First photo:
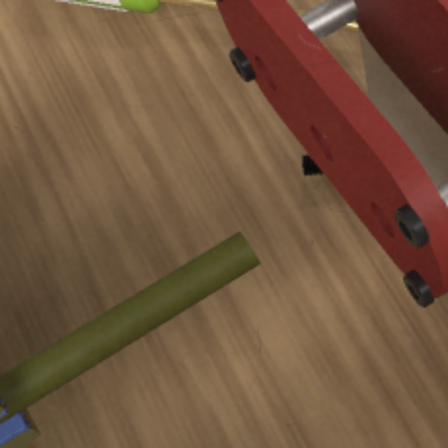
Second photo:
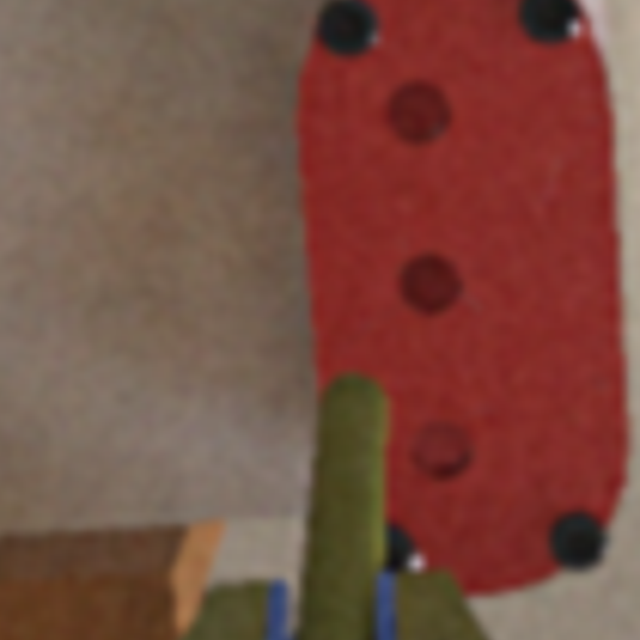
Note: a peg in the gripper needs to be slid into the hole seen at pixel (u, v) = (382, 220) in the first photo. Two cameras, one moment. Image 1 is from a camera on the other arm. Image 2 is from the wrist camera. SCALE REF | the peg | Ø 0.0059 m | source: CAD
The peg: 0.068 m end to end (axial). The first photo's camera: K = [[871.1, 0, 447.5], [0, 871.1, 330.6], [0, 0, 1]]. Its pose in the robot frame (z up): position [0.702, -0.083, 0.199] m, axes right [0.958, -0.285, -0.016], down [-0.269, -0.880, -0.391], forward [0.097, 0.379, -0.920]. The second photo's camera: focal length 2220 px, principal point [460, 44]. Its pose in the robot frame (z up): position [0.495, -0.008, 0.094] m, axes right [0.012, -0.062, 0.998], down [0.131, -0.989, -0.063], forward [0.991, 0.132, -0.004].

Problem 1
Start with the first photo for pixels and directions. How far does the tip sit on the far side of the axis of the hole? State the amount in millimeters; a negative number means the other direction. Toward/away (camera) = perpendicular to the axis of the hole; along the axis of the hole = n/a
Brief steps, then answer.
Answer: The first photo: tip at [249, 247], hole at [382, 220]
The second photo: tip at [352, 404], hole at [440, 450]
Let g be the gap along the axis, d the offset away from the first photo's camera, and s the offset downward in the first photo
s ≈ -6.8 mm
In the first photo it looks 19.6 mm out along the axis: 0.98 g + 0.22 d + 0.01 s = 19.6
In the second photo it looks -7.6 mm across the axis (right is positive): -0.9 d - 0.44 s = -7.6
Solving: g = 17.4 mm, d = 11.8 mm
Final answer: 11.8
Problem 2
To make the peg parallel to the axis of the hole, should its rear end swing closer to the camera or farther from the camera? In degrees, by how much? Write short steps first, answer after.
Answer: If it were straight, the peg would be seen about 85° from end-on
It's seen about 84° from end-on
Its rear end leans 85 - 84 = 1° closer to the camera, so its tip points farther from the camera
Final answer: 1 degree farther
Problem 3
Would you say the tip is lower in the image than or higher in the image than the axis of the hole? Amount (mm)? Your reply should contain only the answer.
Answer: 6.8 mm higher
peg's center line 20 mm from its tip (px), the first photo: [133, 318]
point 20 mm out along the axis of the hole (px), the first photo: [265, 293]
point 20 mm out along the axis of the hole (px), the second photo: [440, 538]
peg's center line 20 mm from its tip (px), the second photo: [346, 499]
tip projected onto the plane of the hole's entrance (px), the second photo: [359, 338]
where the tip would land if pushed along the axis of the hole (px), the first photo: [344, 190]
